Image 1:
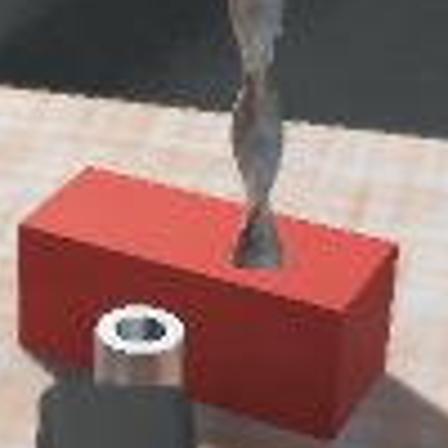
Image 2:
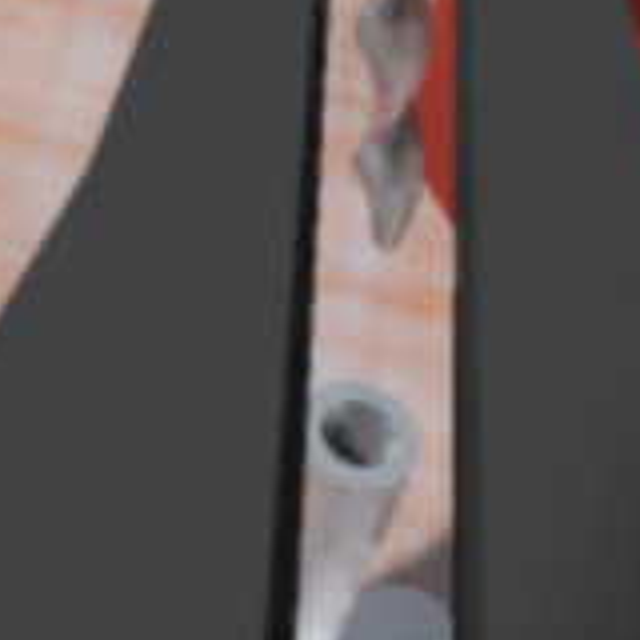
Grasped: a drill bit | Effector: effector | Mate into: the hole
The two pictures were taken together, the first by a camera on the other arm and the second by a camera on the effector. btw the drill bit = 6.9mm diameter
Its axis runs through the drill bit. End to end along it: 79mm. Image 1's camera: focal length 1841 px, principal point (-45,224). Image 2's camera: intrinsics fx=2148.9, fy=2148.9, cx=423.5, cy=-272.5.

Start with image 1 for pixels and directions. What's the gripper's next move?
Swing the drill bit's tail end 3° right and 15° to the near side, pivoting on its leading end. Shift the drill bit 15.1 mm left and 0.9 mm to the far side. Then guide it straight in.
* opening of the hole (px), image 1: (140,329)
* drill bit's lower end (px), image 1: (258,267)
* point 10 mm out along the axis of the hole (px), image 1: (142,265)
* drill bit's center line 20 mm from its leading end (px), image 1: (257,116)
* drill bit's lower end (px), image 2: (386,222)
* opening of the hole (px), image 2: (359,433)
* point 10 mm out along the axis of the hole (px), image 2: (389,361)
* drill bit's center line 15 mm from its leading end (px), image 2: (389,114)
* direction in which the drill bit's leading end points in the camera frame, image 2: [-0.03, 0.78, 0.62]
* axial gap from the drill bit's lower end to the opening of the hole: 11.0 mm
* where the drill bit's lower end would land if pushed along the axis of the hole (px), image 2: (354,301)
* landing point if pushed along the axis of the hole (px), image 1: (253,338)
